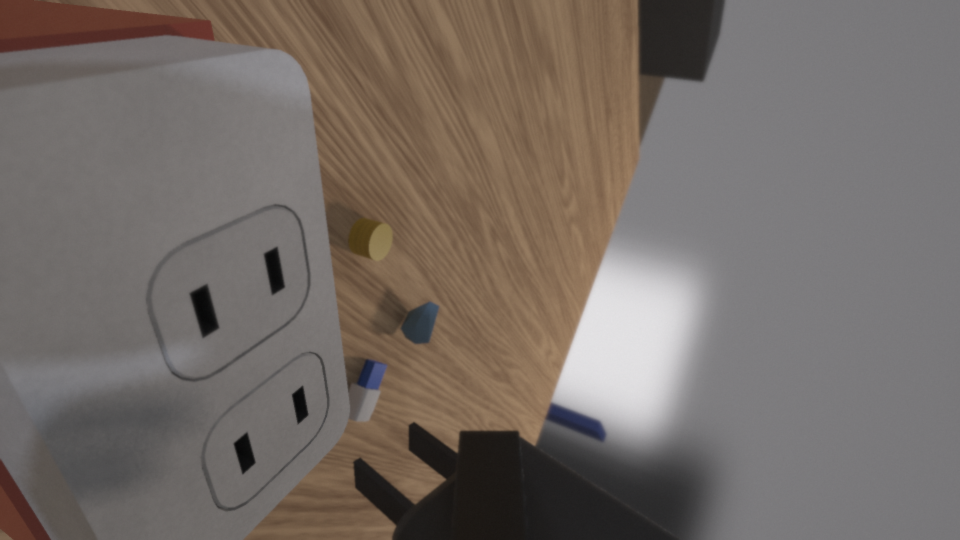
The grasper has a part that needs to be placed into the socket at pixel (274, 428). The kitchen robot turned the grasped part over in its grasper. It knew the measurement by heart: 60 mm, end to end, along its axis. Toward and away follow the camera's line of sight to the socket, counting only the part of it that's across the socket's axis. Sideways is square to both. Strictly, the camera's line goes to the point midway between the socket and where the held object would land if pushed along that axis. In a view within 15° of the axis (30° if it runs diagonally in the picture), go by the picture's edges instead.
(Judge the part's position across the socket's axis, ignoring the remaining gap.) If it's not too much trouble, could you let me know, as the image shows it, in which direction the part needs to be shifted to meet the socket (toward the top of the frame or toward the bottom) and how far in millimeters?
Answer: Toward the bottom of the frame, 5 mm
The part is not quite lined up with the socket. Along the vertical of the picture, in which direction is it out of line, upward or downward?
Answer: Upward
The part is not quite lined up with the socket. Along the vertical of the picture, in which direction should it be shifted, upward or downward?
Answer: Downward
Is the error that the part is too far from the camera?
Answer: Yes
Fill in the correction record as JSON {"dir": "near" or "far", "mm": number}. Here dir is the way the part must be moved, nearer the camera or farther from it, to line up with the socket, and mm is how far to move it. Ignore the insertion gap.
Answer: {"dir": "near", "mm": 12}
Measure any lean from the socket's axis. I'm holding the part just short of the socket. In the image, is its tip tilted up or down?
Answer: Up
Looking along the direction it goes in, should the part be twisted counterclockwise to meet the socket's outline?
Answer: Yes.
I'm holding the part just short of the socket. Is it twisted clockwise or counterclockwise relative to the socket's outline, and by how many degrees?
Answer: Clockwise, 4 degrees.
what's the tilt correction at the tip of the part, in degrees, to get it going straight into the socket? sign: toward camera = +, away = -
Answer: +10°
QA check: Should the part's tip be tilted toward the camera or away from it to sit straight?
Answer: The tip should be tilted 10° toward the camera.
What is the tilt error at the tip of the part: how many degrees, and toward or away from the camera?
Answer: 10° away from the camera
